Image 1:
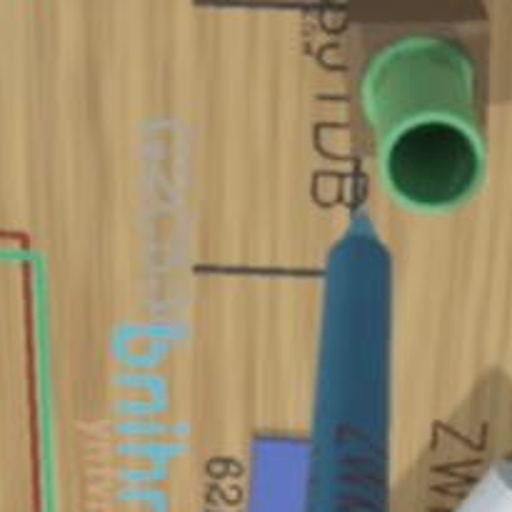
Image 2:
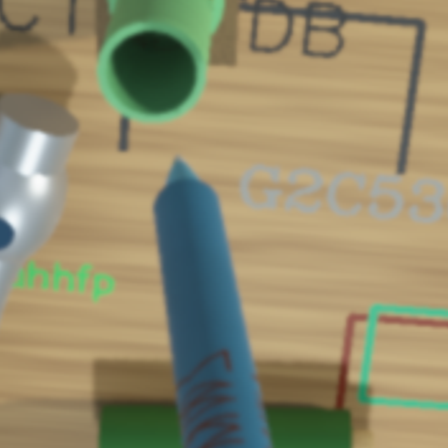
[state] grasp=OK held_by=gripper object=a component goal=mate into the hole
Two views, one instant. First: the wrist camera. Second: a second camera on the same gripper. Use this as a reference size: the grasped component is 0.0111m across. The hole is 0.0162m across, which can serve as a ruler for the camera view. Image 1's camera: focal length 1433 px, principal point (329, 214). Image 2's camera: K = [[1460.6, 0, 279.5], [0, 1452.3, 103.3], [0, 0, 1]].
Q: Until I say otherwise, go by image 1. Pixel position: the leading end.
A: (361, 207)
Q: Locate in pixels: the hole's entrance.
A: (432, 163)
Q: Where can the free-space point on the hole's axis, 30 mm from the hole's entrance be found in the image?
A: (445, 230)
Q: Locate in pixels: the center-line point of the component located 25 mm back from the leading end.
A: (357, 286)
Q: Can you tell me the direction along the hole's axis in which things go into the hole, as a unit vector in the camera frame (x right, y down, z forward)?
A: [0.00, -0.39, 0.92]
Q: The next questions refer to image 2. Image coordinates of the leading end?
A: (178, 157)
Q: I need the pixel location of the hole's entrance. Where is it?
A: (151, 73)
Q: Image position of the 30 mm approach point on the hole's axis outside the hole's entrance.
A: (138, 141)
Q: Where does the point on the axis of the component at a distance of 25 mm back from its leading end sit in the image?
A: (190, 228)
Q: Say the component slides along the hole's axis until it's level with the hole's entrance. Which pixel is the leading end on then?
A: (180, 140)
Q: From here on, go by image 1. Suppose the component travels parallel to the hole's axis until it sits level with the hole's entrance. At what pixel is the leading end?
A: (361, 192)
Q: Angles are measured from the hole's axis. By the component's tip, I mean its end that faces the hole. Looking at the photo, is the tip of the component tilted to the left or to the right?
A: To the right.
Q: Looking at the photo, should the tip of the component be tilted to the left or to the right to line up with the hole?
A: To the left.
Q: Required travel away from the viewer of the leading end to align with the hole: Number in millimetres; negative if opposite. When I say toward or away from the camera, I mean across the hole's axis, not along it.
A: -3.8
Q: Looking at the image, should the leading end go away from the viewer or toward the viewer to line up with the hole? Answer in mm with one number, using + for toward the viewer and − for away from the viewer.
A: 3.8
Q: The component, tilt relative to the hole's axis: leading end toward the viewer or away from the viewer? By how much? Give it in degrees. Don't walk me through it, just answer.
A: 7.3 deg toward
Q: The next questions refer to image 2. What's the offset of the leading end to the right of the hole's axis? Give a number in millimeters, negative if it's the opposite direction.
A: 7.0
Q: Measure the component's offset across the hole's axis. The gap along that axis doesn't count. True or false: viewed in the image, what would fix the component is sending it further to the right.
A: False
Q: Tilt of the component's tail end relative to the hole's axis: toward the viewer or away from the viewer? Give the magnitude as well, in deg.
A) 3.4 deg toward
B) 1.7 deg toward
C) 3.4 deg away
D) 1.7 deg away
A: D
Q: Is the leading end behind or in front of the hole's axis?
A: Behind
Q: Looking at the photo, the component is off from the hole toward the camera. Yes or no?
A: No
